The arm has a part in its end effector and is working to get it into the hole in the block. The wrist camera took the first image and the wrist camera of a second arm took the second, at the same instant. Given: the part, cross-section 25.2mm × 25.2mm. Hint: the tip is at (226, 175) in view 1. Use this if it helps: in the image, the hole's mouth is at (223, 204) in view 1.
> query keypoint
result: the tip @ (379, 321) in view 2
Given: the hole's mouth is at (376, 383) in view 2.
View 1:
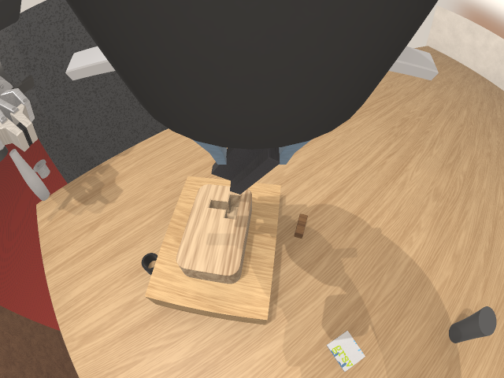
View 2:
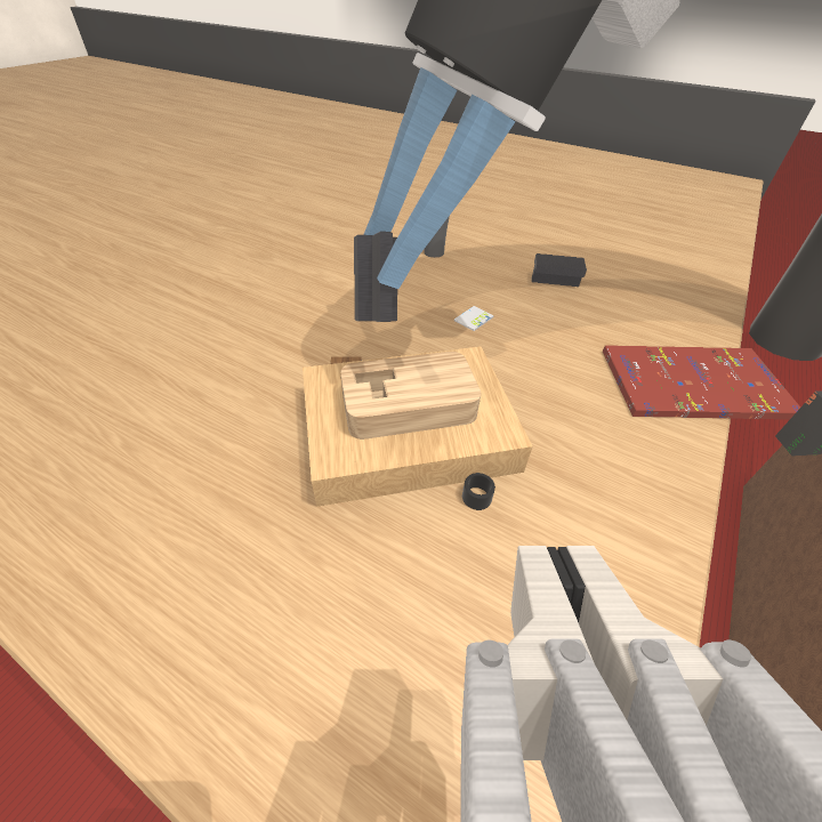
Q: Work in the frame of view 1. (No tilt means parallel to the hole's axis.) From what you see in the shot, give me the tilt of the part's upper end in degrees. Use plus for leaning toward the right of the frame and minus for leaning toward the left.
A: 29.1°
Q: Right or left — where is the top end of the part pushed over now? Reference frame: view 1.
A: It is pushed over to the right.
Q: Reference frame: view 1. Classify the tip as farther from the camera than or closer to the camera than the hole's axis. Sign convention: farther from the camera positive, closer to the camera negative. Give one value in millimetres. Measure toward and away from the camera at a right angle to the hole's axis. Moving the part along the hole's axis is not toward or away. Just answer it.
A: -6.1
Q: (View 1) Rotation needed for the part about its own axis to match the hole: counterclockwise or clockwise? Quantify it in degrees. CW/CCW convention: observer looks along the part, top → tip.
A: 7.8° clockwise
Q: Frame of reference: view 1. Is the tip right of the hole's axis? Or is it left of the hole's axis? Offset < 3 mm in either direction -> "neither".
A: right
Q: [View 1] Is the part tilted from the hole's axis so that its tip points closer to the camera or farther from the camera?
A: farther
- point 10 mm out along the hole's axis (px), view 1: (222, 198)
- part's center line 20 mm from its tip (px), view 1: (239, 162)
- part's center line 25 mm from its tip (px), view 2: (379, 279)
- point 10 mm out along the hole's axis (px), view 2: (376, 371)
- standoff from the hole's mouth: 44.1 mm
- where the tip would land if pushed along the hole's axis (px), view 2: (381, 375)
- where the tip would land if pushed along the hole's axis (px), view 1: (230, 209)
